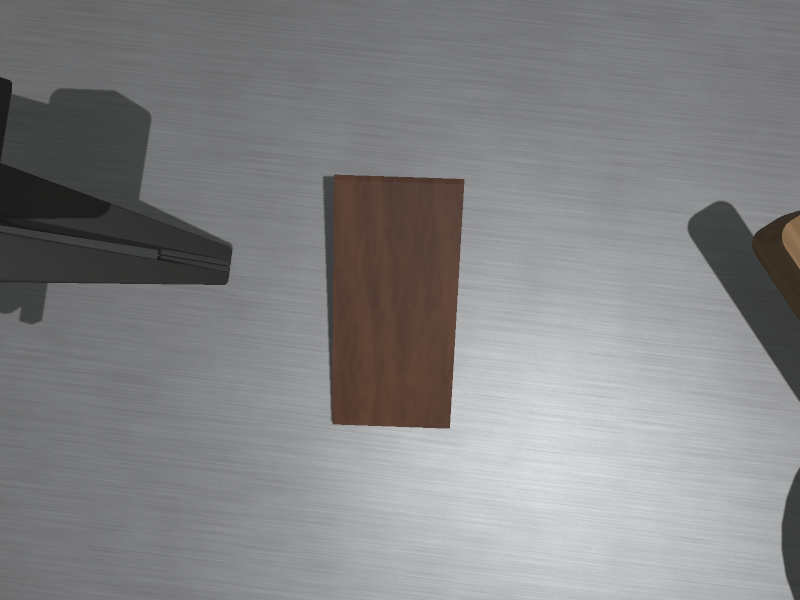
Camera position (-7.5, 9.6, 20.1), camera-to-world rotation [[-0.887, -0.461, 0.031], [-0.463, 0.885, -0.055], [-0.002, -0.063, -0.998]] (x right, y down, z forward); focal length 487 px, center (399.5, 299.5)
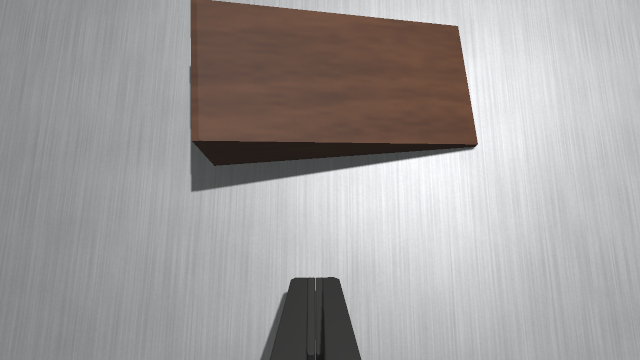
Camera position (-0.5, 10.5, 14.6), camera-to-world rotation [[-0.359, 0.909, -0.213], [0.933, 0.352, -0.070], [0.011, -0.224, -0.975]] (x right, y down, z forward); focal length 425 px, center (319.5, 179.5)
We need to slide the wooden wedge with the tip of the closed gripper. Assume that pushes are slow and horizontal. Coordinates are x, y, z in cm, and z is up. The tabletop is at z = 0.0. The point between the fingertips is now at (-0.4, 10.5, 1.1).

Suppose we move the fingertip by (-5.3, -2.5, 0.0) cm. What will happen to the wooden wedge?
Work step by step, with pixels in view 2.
The push goes from (315, 281) to (304, 104).
In view 2, it goes mostly up.
The center of mass is at (305, 86).
The push's line passes through the center of mass.
Pushing up, through the center of mass, slides it with almost no turn.
Answer: It slides along with almost no turn.

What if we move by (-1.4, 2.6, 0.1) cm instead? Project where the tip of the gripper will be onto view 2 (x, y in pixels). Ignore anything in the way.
(410, 267)

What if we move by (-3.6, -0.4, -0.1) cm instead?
(342, 173)

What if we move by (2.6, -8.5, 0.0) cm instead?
(31, 261)

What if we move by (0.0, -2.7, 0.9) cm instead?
(228, 247)
